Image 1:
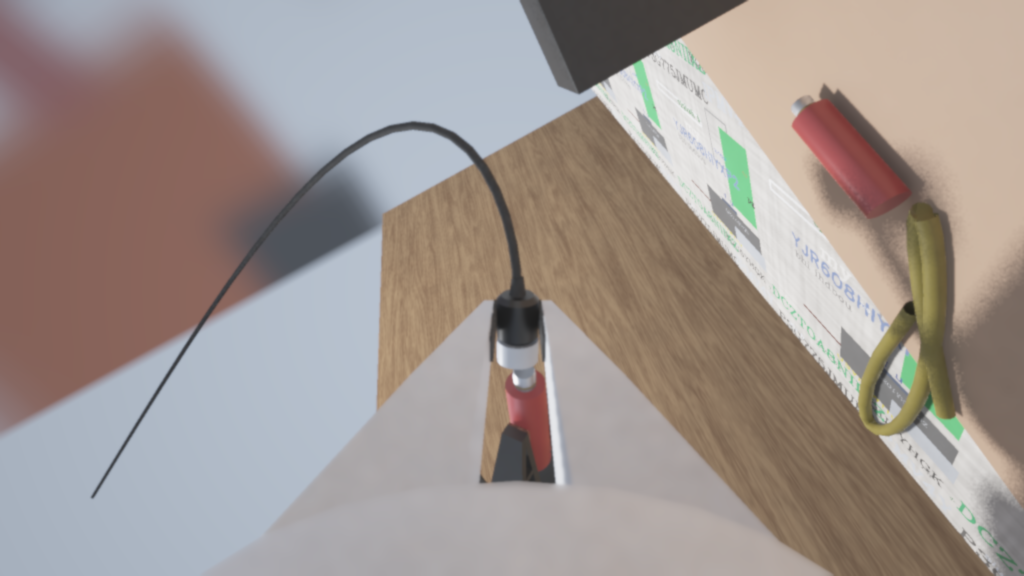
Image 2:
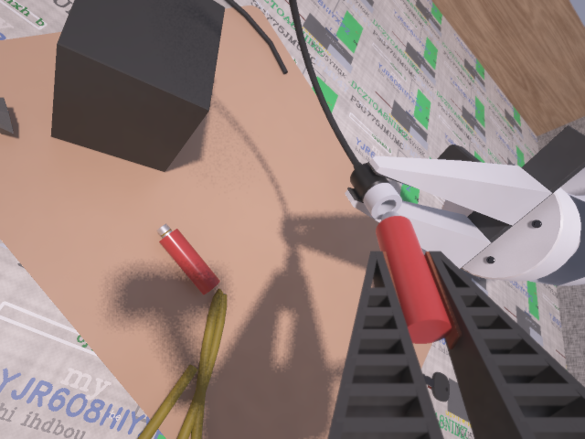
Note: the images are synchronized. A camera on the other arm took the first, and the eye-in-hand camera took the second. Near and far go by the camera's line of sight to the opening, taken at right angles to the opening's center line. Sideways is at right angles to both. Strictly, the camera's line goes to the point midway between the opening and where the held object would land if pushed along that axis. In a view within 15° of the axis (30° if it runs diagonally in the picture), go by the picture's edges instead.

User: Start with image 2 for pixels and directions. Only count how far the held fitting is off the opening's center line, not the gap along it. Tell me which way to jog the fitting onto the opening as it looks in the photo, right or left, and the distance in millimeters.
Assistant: Right, 1.3 millimeters
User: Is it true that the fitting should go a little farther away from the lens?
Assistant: No
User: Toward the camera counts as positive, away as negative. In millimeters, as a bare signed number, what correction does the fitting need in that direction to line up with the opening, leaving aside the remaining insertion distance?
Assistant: 2.3
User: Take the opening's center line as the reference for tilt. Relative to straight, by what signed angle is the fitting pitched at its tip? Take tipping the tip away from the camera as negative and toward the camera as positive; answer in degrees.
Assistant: -14°
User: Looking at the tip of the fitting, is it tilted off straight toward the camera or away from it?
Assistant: Away
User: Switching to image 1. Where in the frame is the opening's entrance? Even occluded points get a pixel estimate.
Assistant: (517, 358)
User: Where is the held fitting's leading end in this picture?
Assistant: (523, 370)
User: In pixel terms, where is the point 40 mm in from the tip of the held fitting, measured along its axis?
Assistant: (531, 438)
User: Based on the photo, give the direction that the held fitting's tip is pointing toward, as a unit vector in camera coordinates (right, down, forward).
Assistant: [-0.09, -0.78, -0.62]
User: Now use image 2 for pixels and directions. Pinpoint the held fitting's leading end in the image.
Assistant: (390, 217)
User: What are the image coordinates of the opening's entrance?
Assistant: (386, 207)
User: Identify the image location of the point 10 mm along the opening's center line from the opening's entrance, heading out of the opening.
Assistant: (398, 224)
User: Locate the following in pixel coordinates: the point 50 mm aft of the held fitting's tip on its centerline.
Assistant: (424, 325)
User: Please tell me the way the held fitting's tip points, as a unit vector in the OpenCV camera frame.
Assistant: [0.00, -0.67, 0.74]
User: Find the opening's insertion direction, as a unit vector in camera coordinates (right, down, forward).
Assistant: [-0.29, -0.70, 0.65]
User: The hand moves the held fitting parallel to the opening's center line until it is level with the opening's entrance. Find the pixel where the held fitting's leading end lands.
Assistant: (385, 211)
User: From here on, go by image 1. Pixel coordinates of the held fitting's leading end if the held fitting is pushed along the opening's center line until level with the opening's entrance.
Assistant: (523, 361)
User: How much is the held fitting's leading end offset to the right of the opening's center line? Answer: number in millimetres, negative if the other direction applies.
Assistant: +2.2
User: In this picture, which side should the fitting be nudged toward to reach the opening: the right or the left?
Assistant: It should be nudged toward the left.
